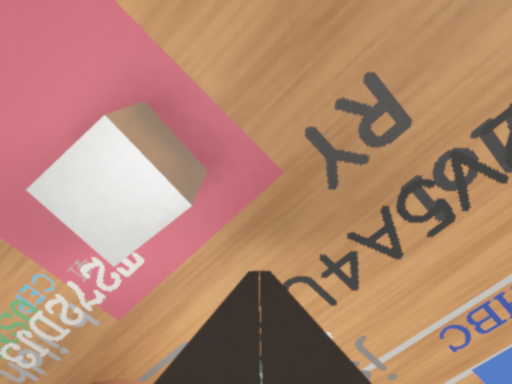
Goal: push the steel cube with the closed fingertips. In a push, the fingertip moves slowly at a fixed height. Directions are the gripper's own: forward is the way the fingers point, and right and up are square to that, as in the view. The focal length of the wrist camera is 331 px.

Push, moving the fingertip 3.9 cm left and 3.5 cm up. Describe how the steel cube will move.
It slides along with almost no turn.

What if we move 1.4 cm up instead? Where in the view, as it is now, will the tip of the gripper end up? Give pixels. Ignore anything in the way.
(259, 250)
